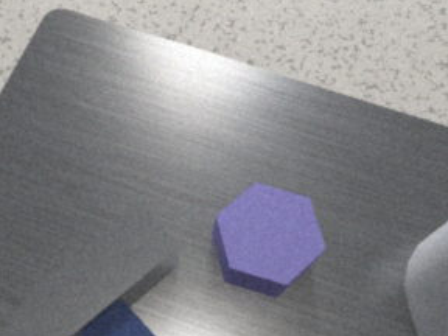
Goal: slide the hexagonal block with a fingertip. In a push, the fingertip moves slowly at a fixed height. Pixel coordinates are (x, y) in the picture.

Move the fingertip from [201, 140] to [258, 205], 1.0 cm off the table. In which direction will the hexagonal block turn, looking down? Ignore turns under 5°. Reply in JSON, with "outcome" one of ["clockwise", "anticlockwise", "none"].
{"outcome": "clockwise"}
